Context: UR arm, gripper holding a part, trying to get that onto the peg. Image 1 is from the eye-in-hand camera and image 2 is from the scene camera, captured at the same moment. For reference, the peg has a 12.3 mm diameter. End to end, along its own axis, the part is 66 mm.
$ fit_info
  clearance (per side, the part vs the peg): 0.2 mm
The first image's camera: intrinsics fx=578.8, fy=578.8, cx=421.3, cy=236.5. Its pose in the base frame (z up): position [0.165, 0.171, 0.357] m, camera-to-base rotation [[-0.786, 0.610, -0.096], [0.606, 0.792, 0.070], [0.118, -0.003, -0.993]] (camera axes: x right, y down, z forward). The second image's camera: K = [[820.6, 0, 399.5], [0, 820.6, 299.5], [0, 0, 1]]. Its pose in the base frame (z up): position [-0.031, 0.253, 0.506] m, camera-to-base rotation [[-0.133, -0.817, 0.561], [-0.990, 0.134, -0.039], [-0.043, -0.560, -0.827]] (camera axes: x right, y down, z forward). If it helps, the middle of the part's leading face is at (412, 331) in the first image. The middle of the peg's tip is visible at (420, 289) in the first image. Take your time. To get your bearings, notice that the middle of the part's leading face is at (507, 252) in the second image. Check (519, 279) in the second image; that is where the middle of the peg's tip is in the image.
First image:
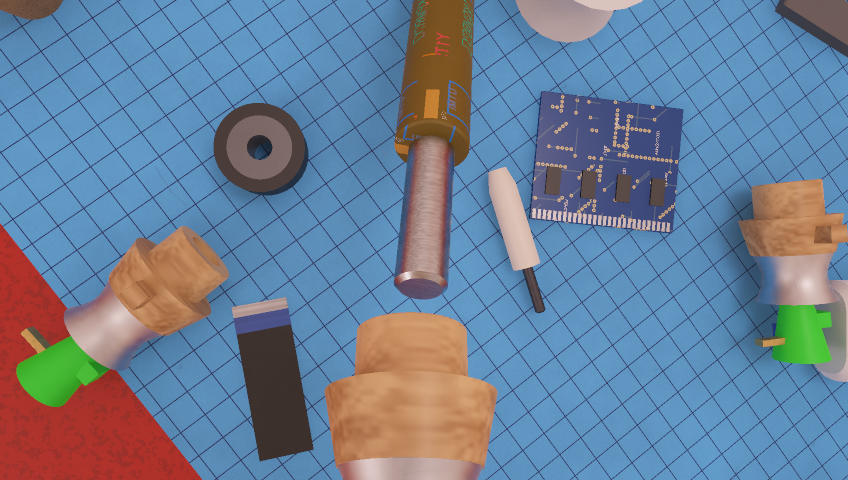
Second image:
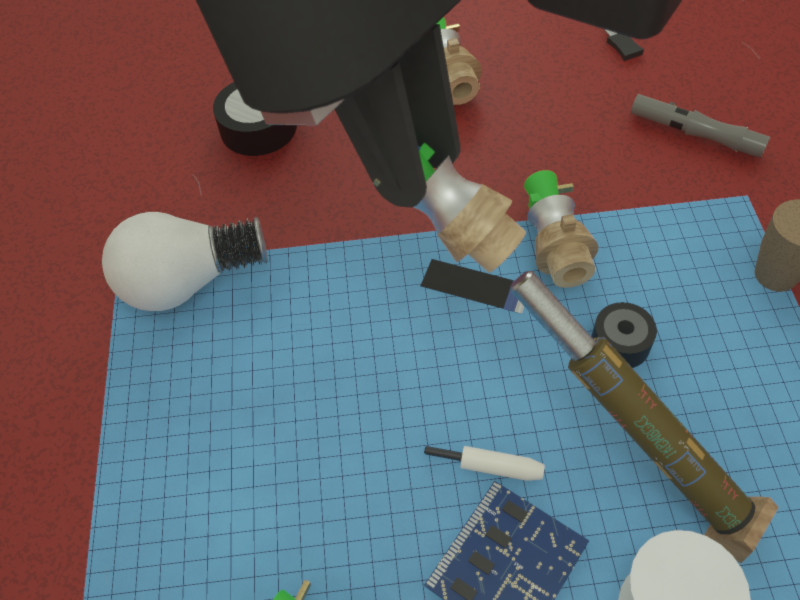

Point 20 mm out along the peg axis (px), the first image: (413, 375)
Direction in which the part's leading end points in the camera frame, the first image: [0.00, -0.88, 0.48]
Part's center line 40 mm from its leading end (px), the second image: (433, 186)
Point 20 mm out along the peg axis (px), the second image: (487, 243)
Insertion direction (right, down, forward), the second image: [0.68, 0.73, 0.12]
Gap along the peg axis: 12.3 mm
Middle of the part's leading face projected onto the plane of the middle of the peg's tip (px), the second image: (527, 274)
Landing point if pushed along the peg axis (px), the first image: (416, 279)

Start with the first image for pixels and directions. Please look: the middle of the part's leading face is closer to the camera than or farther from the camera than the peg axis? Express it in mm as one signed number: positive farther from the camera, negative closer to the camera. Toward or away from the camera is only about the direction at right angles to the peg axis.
-4.4

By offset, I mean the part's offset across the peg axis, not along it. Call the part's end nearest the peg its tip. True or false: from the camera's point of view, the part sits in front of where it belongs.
True

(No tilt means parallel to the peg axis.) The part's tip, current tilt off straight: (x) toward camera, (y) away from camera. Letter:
x
